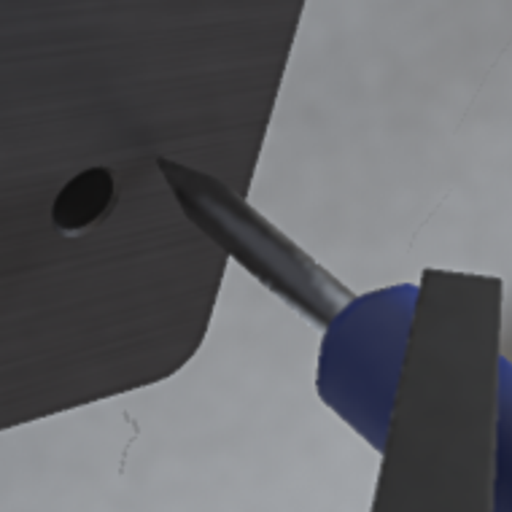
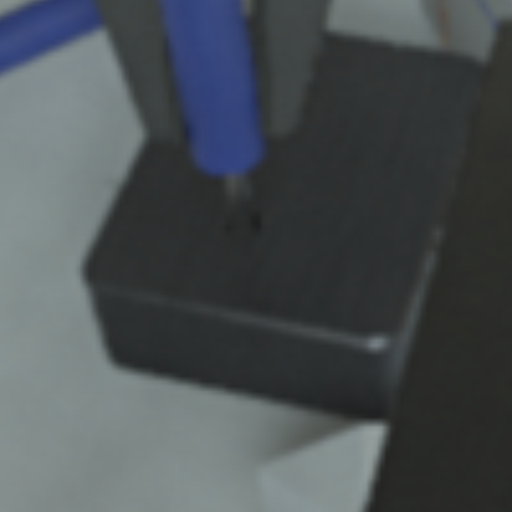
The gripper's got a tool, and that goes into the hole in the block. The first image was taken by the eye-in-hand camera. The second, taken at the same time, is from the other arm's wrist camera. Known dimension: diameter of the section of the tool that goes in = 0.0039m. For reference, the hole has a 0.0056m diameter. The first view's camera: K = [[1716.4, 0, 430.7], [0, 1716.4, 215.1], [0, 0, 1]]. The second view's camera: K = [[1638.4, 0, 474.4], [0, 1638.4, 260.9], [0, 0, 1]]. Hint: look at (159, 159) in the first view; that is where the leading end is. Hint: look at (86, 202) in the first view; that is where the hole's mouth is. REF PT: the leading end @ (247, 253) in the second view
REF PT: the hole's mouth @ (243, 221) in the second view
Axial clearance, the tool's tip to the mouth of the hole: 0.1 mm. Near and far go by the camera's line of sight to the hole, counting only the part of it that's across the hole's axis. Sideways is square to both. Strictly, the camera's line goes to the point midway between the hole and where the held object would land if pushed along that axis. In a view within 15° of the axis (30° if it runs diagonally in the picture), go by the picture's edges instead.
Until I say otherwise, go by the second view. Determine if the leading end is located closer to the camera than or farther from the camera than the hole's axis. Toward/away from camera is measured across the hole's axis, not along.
closer

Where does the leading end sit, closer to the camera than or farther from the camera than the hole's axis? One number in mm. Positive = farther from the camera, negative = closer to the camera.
-6.8

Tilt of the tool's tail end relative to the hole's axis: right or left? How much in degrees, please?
0°

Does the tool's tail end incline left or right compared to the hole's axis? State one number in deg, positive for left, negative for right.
0

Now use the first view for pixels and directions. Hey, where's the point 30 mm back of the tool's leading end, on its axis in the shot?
(415, 382)

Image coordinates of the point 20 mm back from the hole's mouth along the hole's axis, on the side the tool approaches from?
(248, 351)

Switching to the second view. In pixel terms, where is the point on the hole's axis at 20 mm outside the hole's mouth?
(228, 138)

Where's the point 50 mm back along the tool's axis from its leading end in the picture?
(206, 26)

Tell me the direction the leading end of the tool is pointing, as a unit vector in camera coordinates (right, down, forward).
[0.00, 0.61, 0.79]

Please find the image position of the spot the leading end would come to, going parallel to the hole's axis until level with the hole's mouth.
(247, 254)

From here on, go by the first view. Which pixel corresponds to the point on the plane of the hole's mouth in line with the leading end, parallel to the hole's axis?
(158, 158)

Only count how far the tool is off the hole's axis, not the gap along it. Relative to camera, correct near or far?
Near

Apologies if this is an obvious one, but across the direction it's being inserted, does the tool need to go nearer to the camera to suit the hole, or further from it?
nearer
